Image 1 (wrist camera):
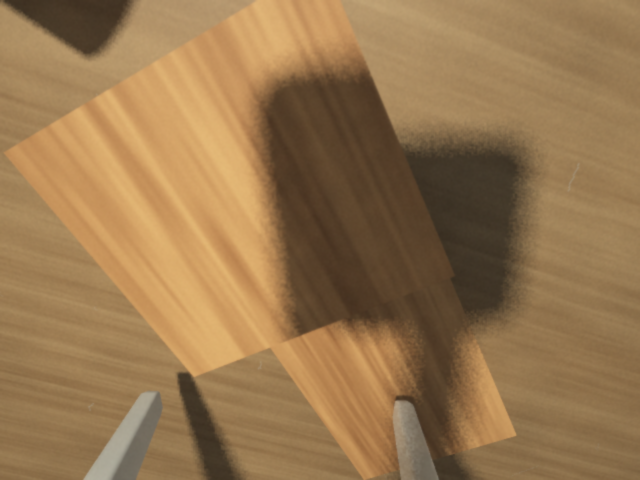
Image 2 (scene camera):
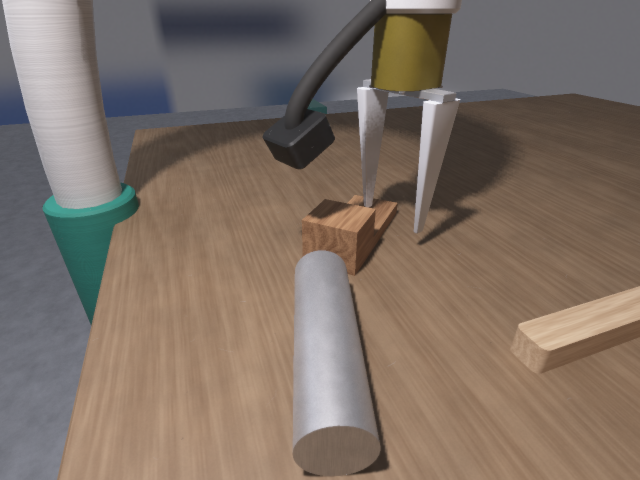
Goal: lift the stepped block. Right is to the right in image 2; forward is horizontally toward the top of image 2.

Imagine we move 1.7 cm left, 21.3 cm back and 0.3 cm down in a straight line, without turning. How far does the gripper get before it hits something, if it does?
About 5.1 cm
